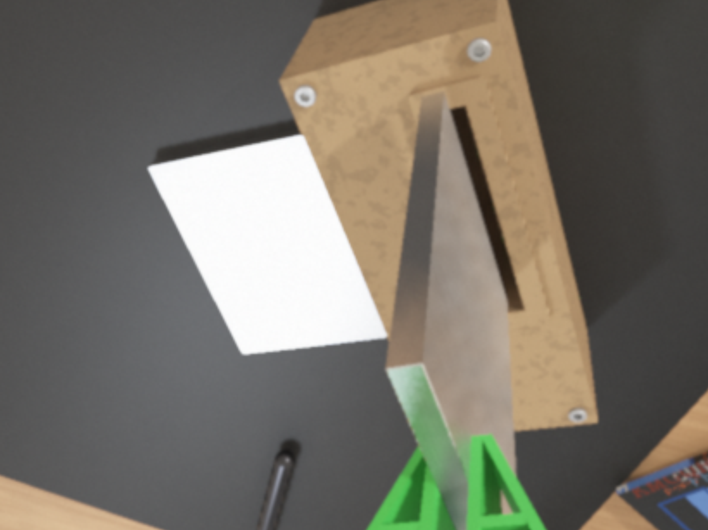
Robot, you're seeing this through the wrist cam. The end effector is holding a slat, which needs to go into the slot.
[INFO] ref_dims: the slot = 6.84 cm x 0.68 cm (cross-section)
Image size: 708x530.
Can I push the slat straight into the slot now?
No. Move the slat 4.7 mm right and 7.8 mm away from the camera. Then guide it straight in.
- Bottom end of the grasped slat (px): x=467, y=207
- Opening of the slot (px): x=485, y=219
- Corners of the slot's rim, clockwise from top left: x=438, y=112, x=465, y=106, x=524, y=310, x=501, y=314
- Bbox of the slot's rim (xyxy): [438, 106, 524, 314]
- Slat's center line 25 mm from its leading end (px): x=466, y=265
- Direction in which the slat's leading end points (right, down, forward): [0.14, -0.57, 0.81]
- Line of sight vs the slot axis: 34 degrees
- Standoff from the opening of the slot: 6.5 mm
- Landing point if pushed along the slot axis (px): x=468, y=194
